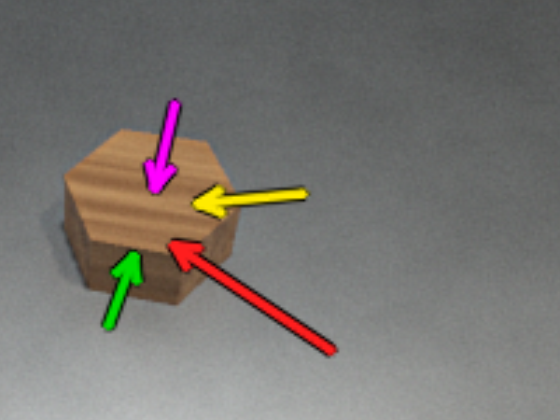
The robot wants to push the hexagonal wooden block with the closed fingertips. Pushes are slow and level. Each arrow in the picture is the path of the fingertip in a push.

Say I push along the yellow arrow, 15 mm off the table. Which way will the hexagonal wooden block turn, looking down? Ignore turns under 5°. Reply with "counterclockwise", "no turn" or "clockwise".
no turn
